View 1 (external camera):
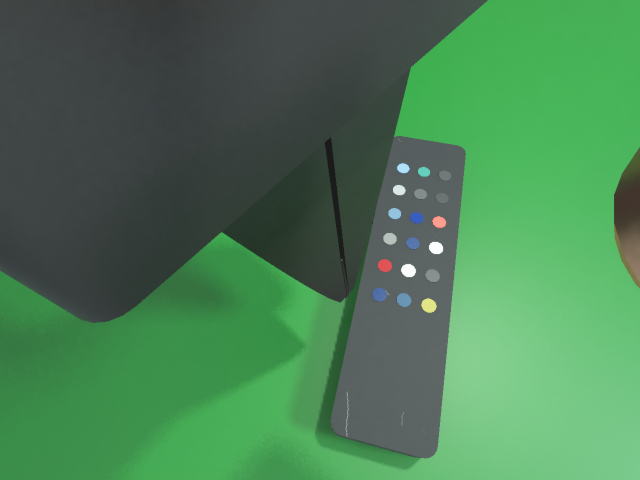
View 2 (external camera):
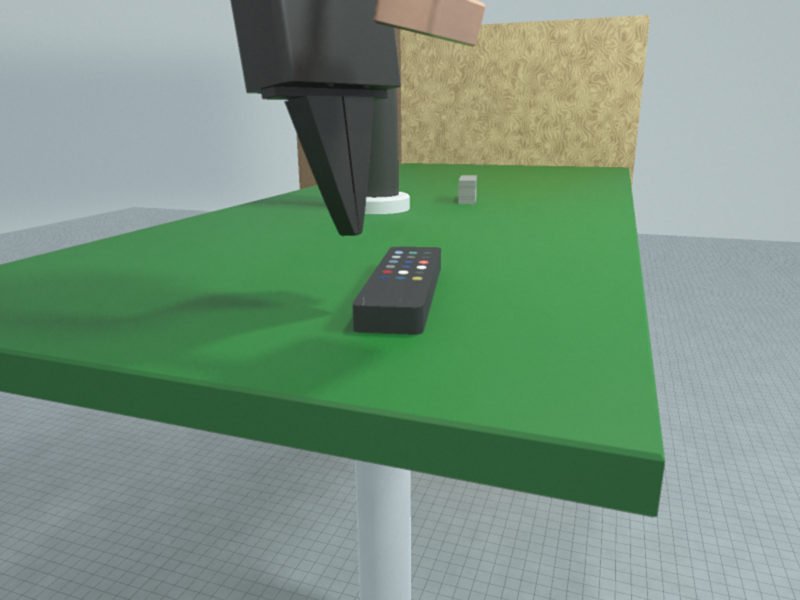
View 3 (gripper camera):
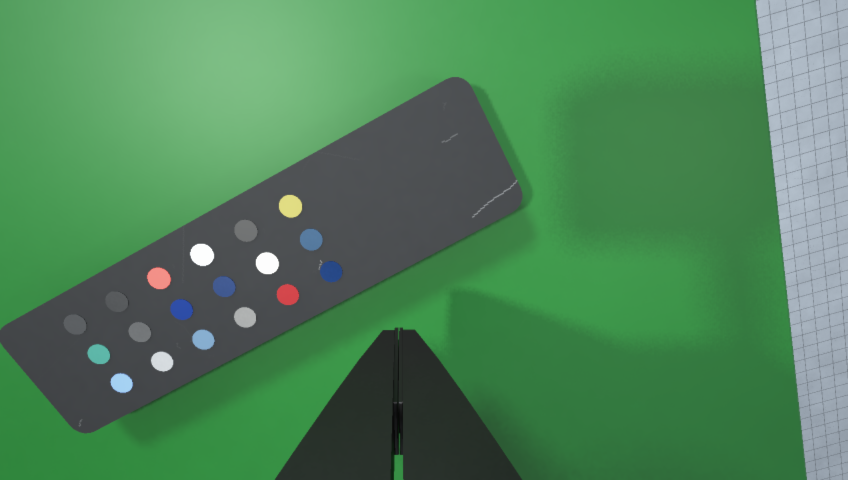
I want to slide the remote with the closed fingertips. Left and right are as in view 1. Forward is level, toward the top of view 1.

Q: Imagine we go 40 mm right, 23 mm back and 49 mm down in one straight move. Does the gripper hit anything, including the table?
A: Yes.
